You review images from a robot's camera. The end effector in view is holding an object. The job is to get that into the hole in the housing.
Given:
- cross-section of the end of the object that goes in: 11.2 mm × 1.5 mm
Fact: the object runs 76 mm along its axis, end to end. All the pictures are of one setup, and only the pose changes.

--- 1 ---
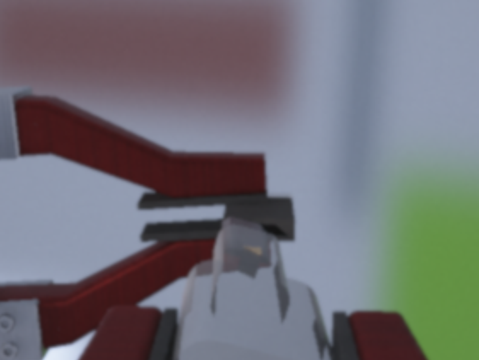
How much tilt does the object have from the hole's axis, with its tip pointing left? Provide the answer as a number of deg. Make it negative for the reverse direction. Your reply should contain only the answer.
3
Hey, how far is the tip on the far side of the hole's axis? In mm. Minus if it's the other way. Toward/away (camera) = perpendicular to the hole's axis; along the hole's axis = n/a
-2.5
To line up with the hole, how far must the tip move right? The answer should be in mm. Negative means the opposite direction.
3.5
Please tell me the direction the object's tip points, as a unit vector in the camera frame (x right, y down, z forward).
[-0.02, -0.18, 0.98]

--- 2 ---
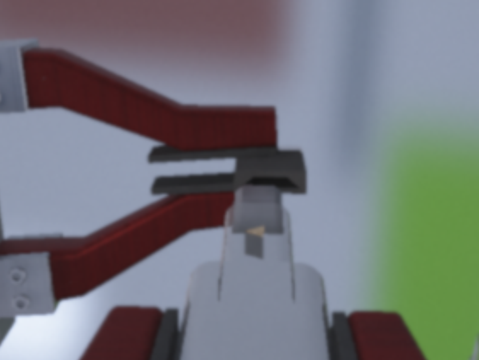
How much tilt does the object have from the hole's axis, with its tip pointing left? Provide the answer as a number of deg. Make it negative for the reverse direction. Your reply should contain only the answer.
0
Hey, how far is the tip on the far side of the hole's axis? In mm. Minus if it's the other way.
-0.2
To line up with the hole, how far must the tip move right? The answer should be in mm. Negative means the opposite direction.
2.9
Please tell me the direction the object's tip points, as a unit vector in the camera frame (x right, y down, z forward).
[0.03, -0.33, 0.94]

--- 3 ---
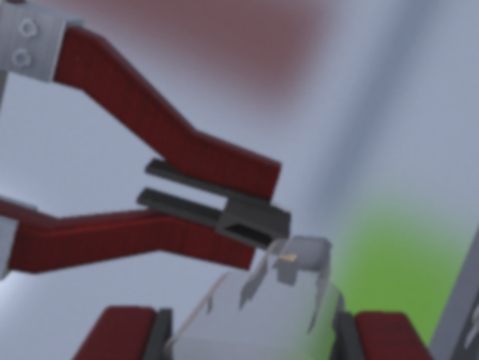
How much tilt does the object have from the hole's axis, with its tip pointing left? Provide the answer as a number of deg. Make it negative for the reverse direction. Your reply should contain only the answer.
-8
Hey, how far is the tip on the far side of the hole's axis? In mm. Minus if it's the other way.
-1.7
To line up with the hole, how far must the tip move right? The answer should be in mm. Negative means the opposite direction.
-14.4
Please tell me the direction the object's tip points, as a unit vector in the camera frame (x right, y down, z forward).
[0.22, -0.11, 0.97]

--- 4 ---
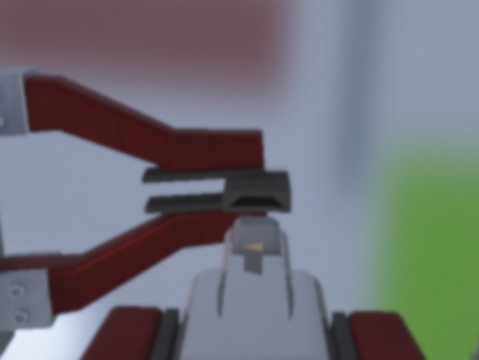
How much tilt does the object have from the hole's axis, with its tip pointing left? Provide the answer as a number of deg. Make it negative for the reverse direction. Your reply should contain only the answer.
0
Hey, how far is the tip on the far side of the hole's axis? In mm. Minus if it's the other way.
0.0
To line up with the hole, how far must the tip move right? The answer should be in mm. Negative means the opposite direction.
0.0
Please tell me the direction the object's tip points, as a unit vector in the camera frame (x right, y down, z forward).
[0.02, -0.20, 0.98]

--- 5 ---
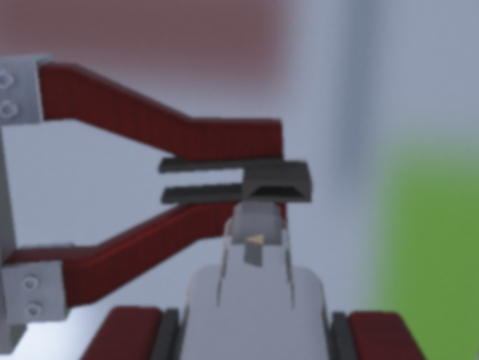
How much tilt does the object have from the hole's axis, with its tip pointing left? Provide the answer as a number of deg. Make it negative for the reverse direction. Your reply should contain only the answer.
0
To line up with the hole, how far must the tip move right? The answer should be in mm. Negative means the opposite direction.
5.1
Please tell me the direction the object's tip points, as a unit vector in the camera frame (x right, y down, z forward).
[0.02, -0.26, 0.97]

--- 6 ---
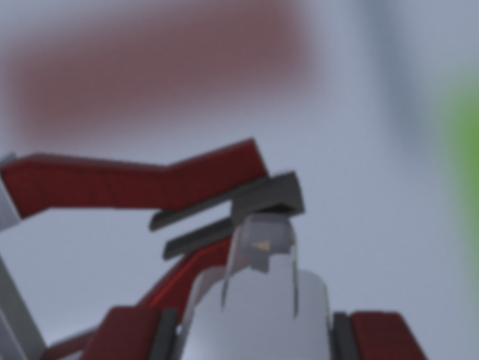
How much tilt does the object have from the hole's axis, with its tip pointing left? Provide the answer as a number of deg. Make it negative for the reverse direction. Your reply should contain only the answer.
-2
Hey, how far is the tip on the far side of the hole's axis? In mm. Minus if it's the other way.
0.0
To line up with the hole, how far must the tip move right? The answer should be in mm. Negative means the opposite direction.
0.0
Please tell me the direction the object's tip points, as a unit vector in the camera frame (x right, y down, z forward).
[0.06, -0.21, 0.98]

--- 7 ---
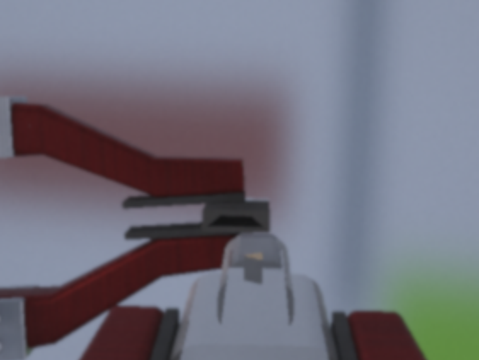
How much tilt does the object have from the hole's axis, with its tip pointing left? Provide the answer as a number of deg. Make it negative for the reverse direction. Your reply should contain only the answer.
0
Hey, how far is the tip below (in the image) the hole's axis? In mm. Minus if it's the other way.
1.3
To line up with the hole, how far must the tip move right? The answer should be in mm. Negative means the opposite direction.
-5.7
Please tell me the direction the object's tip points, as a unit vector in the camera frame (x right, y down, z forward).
[0.02, -0.12, 0.99]
